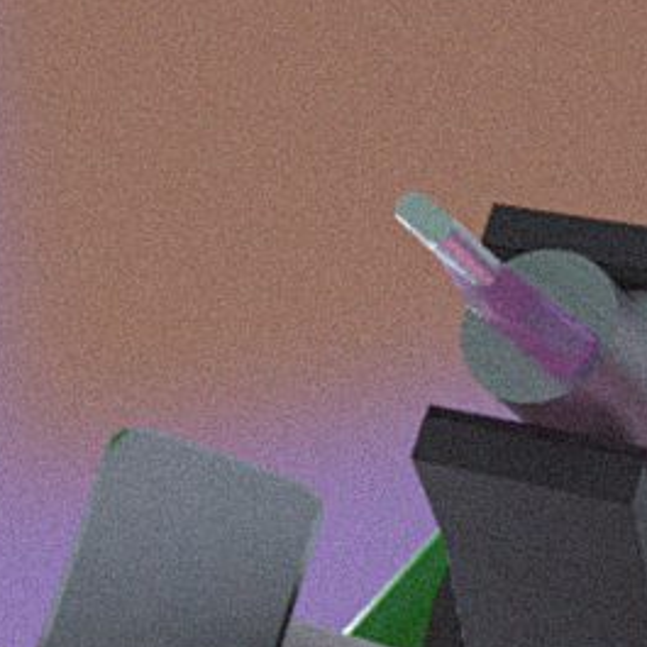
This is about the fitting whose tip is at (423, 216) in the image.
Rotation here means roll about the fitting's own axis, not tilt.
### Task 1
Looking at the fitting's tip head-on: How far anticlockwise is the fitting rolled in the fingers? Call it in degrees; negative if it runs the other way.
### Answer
-30.5

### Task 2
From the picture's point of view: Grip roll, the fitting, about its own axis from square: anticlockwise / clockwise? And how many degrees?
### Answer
30.5 deg clockwise

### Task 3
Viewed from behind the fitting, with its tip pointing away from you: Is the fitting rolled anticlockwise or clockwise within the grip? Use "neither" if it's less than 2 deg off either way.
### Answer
anticlockwise
